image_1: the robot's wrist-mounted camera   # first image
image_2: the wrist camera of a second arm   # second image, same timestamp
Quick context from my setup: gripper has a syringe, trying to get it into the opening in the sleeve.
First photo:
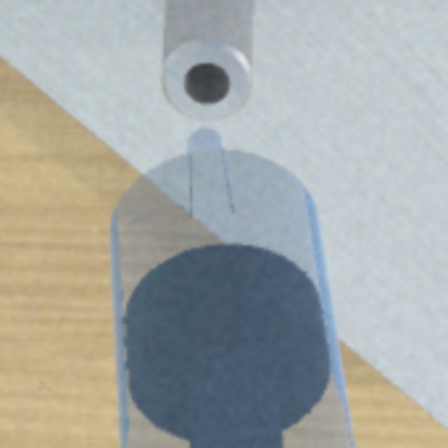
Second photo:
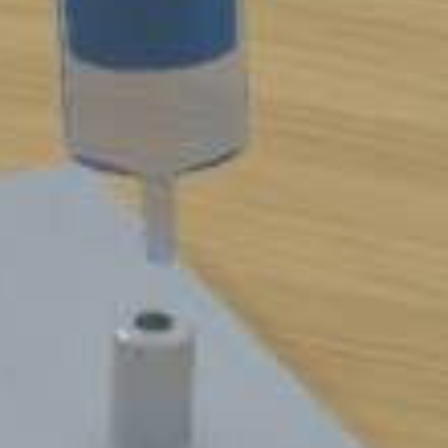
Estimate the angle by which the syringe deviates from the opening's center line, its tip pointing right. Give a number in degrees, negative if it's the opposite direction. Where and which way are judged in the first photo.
-5
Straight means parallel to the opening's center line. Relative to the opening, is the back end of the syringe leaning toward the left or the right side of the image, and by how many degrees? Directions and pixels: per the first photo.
Toward the right side, 5 degrees
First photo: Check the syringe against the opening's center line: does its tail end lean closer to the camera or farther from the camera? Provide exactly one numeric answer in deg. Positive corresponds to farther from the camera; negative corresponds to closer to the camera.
2
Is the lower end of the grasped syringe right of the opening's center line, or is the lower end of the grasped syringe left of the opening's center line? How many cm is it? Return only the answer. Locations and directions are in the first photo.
0.0 cm
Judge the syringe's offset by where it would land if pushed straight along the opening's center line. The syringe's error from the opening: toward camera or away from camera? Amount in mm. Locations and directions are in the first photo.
Away from camera, 2 mm.
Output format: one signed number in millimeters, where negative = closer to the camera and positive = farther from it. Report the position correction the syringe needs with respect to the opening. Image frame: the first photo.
-2
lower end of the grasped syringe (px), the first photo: (204, 141)
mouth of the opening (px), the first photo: (207, 83)
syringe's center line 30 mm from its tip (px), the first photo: (232, 400)
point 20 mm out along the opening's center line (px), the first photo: (201, 232)
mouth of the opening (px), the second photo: (154, 322)
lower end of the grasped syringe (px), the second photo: (162, 259)
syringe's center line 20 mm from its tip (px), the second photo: (153, 58)
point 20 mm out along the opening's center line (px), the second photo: (160, 131)
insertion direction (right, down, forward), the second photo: [-0.03, 0.84, 0.53]
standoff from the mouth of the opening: 0.6 cm
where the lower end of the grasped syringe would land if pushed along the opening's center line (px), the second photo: (160, 315)
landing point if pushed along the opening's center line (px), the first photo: (206, 99)
